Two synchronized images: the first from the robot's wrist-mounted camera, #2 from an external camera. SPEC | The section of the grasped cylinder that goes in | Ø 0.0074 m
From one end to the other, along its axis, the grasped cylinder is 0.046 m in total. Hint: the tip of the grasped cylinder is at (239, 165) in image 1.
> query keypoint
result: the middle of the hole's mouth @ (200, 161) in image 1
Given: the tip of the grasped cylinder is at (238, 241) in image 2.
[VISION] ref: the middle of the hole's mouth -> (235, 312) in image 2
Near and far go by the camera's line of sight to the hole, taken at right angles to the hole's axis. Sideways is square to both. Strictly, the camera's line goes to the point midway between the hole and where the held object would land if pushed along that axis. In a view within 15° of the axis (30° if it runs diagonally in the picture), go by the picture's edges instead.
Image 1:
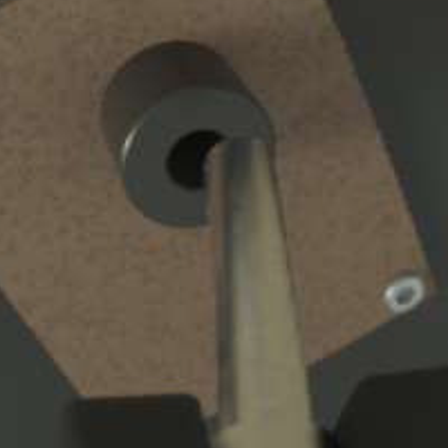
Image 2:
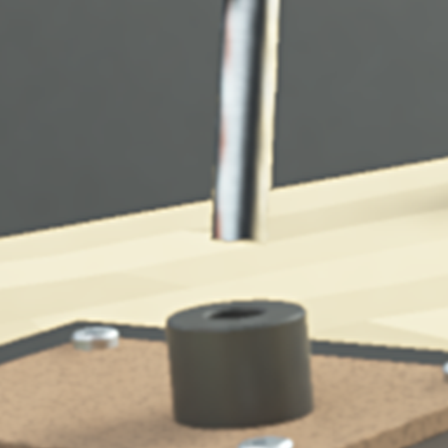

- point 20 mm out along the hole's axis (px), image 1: (253, 259)
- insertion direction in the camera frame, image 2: [0.09, 0.99, 0.13]
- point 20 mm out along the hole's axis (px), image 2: (223, 165)
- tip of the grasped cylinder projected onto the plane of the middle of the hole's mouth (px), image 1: (211, 120)
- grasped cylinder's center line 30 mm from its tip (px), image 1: (262, 396)

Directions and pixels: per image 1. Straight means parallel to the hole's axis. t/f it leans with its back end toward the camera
false

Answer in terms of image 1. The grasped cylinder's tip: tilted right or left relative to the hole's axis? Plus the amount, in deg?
right, 14.9°

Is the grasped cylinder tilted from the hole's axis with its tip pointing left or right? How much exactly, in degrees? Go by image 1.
right, 14.9°
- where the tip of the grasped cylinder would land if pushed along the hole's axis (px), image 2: (245, 319)
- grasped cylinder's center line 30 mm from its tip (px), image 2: (249, 15)

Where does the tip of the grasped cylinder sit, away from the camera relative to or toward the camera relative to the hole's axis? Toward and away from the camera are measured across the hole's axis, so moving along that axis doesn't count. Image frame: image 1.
toward
